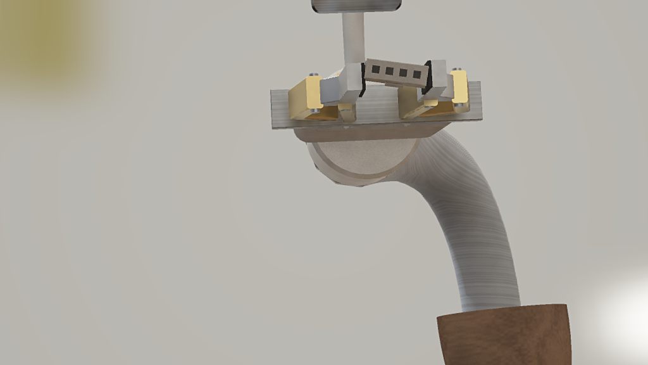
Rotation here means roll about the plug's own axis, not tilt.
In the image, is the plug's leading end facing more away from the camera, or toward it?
toward
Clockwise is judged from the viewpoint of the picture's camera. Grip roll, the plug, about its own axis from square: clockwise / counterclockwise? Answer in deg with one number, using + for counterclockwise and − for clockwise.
-9.9
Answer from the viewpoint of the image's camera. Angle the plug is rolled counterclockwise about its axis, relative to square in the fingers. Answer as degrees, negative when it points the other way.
-9.9
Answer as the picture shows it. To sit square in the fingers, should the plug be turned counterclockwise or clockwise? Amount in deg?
counterclockwise, 9.9°
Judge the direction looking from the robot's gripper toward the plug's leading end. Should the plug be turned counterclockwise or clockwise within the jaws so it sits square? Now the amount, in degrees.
clockwise, 9.9°
